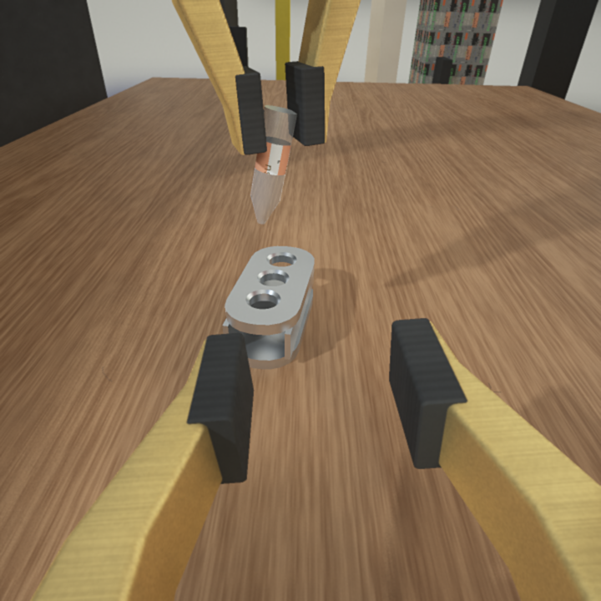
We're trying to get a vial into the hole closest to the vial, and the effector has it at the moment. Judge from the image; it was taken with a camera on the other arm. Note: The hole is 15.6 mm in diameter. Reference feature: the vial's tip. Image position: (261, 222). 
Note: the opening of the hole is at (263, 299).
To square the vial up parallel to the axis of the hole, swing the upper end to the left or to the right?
Left
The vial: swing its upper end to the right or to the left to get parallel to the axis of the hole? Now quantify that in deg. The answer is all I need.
11.3 deg left
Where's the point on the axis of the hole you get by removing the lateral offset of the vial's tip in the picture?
(260, 227)
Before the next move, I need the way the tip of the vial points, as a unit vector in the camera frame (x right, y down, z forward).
[-0.21, 0.84, 0.51]
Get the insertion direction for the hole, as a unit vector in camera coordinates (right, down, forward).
[-0.02, 0.82, 0.57]
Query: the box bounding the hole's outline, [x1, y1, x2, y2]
[248, 291, 277, 307]
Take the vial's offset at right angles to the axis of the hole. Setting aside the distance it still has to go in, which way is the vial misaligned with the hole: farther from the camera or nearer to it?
Farther
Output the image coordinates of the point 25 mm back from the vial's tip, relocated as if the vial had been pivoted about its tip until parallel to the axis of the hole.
(259, 172)
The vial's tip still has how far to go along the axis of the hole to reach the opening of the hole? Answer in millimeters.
42.1 mm
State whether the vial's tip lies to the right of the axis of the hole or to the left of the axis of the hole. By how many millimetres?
0.2 mm right
